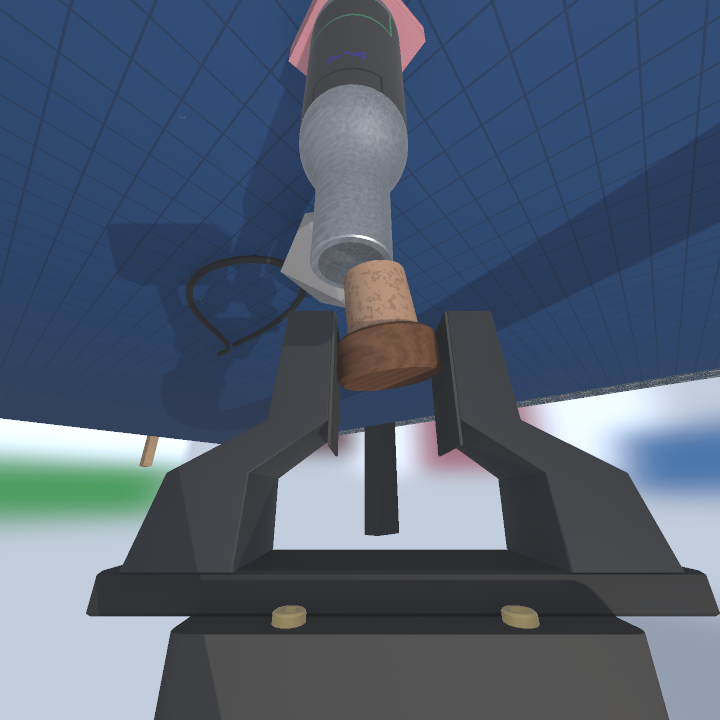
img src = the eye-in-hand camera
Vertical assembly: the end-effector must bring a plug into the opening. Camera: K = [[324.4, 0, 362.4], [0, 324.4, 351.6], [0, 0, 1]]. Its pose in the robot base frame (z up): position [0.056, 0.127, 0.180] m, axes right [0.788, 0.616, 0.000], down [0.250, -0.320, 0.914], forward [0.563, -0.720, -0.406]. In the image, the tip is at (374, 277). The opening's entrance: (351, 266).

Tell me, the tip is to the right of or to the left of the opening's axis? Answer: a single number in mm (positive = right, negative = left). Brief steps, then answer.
Tip at (374, 277), opening at (351, 266)
Gap along the axis ≈ 4.9 mm
Pushed straight in, it lands at (373, 262)
Its miss has a component of 22.0 px right
Scale that way ≈ 3.65 px/mm
Offset = 22.0 / 3.65 = 6.0 mm
Answer: +6.0
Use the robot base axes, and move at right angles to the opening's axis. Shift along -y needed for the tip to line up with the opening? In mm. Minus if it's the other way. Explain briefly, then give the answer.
Move right ≈ -6.0 mm, along [0.79, 0.61, 0.00]
Move to the far side ≈ 1.4 mm, along [0.61, -0.79, 0.00]
y: -6.0 × 0.61 + 1.4 × -0.79 = -4.8 mm
Answer: +4.8
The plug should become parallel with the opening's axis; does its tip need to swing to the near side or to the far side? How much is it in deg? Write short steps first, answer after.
If it were straight, the plug would be seen about 53° from end-on
It's seen about 60° from end-on
Its tail end leans 60 - 53 = 7° to the far side, so its tip points to the near side
Answer: far side, 7°
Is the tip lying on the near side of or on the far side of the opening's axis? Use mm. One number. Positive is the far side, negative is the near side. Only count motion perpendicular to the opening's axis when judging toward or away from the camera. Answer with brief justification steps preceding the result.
Tip at (374, 277), opening at (351, 266)
Gap along the axis ≈ 4.9 mm
Pushed straight in, it lands at (373, 262)
Its miss has a component of 3.3 px to the near side
Scale that way ≈ 2.38 px/mm
Offset = 3.3 / 2.38 = 1.4 mm
Answer: -1.4
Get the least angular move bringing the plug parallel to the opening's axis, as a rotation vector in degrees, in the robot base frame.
[0, -10, 0]
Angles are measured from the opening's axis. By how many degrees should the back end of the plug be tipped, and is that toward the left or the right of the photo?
8°, toward the left.
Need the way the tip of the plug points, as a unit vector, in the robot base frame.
[-0.18, 0.01, -0.98]
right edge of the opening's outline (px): (385, 266)
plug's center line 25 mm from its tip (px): (389, 367)
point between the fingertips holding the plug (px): (387, 331)
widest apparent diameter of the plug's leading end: 62 px
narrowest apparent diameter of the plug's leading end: 31 px
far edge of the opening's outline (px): (352, 286)
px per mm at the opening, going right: 3.6
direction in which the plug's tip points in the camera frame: [-0.14, -0.95, 0.29]
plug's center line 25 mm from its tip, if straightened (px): (375, 364)
